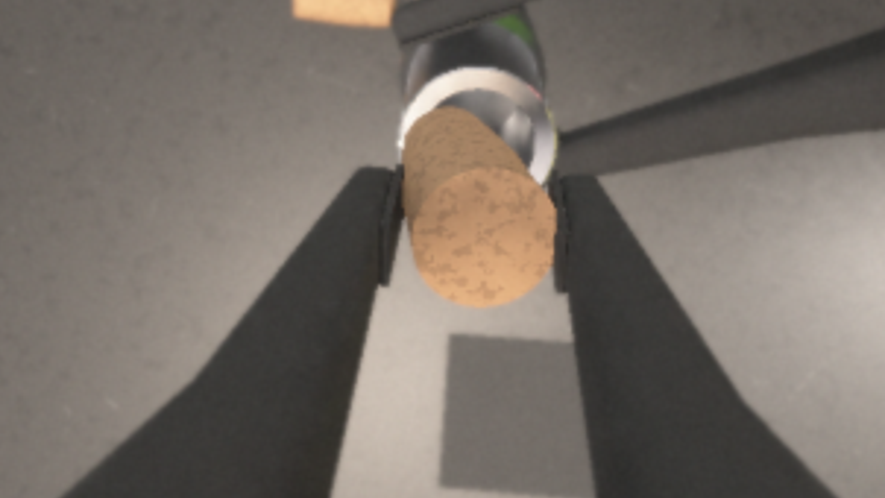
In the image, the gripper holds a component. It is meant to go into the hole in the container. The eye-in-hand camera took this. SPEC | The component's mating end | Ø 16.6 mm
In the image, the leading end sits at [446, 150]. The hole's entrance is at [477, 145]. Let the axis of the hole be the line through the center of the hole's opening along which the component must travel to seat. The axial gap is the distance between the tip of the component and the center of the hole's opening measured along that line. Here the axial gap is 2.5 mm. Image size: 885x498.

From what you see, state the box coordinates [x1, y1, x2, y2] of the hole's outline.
[419, 88, 535, 199]
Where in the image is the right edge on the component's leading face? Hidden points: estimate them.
[490, 147]
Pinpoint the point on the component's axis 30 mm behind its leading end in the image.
[479, 224]
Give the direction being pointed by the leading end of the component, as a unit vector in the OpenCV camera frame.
[-0.14, -0.33, 0.93]
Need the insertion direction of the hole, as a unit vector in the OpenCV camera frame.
[0.00, -0.33, 0.94]
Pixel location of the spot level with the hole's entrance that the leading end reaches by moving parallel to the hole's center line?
[446, 145]
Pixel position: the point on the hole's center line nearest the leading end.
[477, 150]
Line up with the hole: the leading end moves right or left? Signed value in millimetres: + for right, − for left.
4.6
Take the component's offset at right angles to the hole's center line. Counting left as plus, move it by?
-4.6 mm
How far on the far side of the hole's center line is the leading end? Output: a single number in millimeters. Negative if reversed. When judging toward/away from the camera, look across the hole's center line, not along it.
-0.1
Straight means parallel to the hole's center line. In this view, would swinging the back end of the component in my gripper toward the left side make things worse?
No
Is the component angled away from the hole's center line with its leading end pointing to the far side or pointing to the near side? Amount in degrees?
0°
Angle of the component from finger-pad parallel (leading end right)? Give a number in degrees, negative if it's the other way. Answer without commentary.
-10
